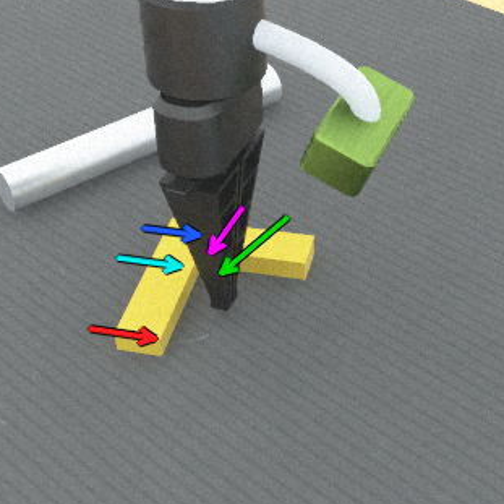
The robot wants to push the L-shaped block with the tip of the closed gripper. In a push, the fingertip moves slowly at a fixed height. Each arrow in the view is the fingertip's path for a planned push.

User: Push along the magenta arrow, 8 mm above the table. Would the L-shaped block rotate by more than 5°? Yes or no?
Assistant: No
